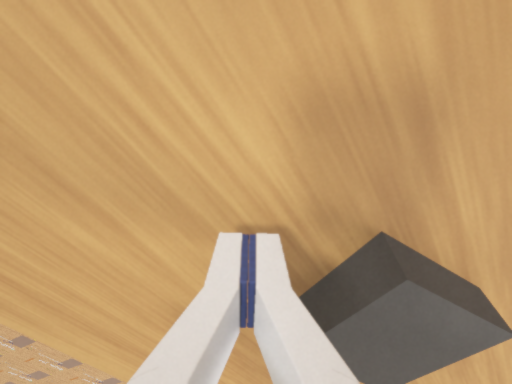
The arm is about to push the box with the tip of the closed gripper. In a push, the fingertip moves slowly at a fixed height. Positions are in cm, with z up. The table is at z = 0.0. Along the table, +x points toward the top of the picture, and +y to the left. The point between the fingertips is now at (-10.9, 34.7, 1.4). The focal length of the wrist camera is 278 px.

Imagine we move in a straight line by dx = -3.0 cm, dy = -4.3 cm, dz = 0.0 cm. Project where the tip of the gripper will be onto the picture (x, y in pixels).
(354, 307)

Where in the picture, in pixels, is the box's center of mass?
(385, 322)

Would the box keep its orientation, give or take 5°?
Yes
